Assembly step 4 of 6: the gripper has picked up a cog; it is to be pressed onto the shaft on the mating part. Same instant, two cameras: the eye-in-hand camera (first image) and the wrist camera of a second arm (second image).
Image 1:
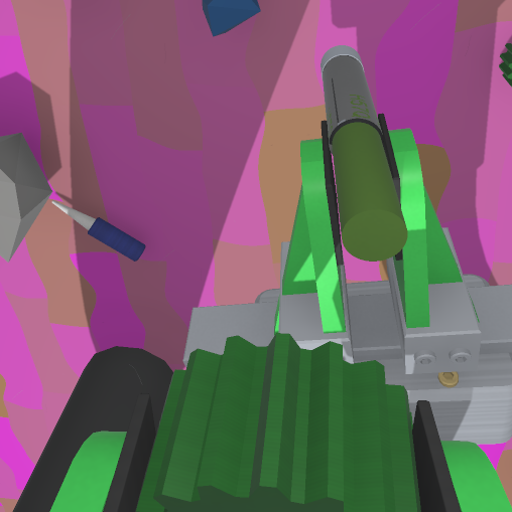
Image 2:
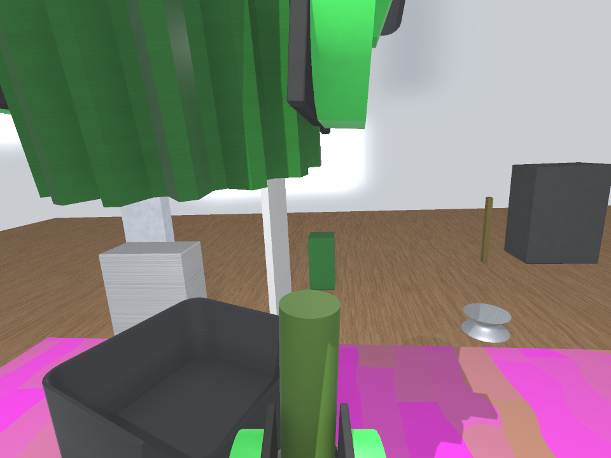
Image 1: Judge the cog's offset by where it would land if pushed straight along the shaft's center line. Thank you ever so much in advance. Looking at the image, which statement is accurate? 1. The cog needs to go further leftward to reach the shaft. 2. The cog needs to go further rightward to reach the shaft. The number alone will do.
2
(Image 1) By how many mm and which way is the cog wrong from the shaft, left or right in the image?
14 mm left
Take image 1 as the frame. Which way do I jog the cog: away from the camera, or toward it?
toward
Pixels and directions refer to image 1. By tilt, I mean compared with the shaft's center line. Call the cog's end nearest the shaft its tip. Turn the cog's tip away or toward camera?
away
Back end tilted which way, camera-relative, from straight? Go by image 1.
Away from the camera.
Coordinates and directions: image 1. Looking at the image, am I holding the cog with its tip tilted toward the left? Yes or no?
No
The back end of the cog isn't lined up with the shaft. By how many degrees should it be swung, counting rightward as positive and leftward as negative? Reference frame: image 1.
+3.8°
